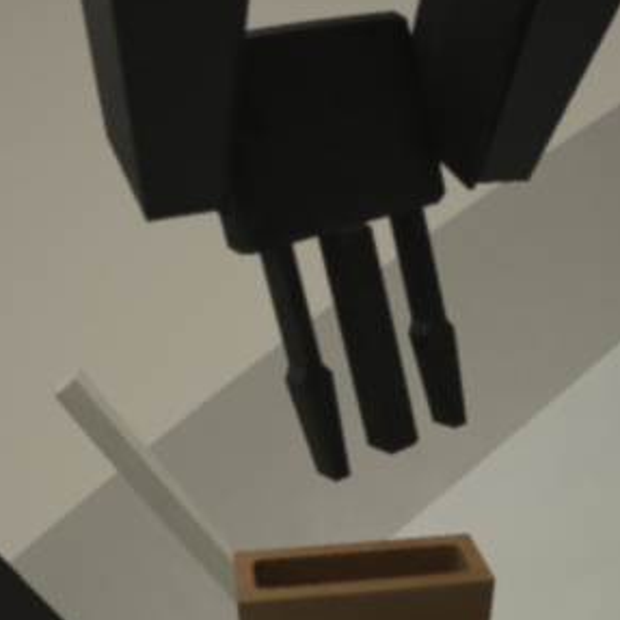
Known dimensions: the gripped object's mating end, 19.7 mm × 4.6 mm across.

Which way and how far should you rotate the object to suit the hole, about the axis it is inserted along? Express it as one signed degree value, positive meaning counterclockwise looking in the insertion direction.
-21°
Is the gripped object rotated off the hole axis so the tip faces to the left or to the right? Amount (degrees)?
14 deg right
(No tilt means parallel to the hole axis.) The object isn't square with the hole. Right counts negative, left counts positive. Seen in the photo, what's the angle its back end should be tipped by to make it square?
-14°
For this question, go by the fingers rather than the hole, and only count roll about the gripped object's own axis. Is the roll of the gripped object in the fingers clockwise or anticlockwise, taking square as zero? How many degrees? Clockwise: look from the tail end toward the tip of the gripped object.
4 deg anticlockwise
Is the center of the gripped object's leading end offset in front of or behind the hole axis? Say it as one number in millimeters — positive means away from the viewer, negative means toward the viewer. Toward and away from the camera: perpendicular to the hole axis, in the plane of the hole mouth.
18
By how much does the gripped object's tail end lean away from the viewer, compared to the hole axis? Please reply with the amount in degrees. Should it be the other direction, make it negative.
2
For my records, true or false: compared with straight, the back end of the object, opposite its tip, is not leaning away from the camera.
False
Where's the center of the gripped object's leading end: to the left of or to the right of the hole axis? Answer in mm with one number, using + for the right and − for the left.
3
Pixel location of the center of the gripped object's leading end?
(394, 446)
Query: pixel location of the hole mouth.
(361, 565)
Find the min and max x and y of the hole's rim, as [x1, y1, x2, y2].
[251, 543, 472, 590]
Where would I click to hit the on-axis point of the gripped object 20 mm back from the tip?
(353, 271)
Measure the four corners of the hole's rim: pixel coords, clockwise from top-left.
(251, 559), (457, 543), (472, 570), (255, 590)
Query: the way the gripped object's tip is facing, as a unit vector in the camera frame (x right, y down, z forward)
[0.22, 0.89, 0.41]
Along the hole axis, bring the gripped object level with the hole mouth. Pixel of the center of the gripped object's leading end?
(392, 483)
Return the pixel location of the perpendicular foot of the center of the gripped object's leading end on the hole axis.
(361, 523)
